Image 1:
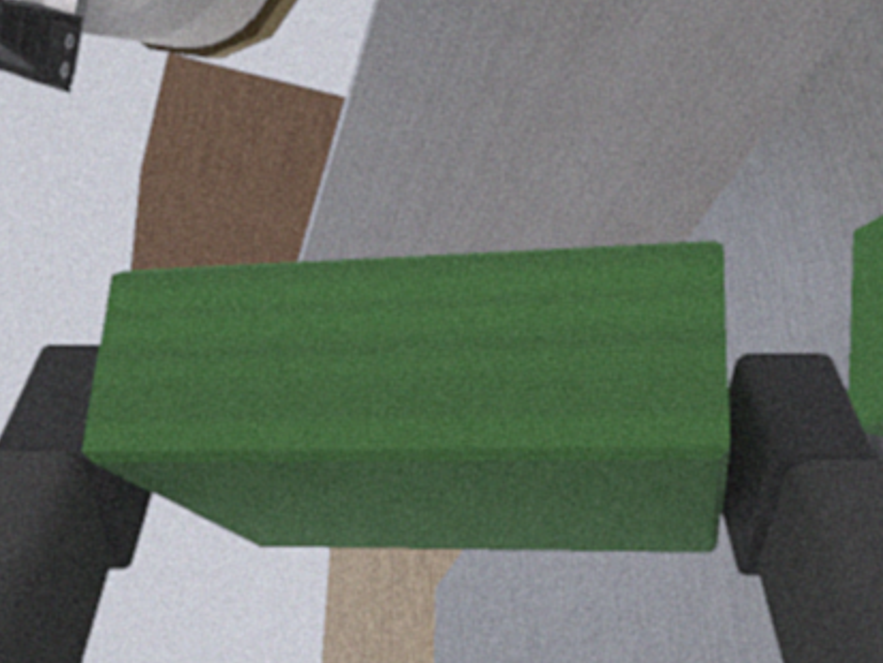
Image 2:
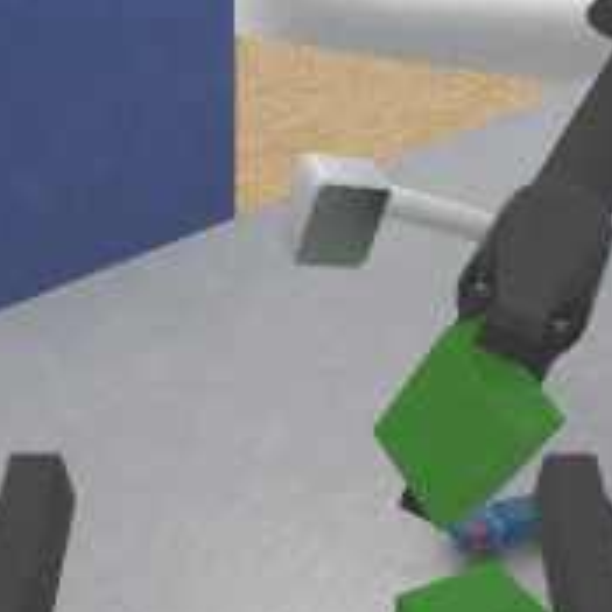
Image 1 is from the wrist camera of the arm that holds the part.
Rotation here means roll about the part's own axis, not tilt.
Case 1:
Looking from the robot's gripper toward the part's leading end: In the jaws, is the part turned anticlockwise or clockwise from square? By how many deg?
13° anticlockwise
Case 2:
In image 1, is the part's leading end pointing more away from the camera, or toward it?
away
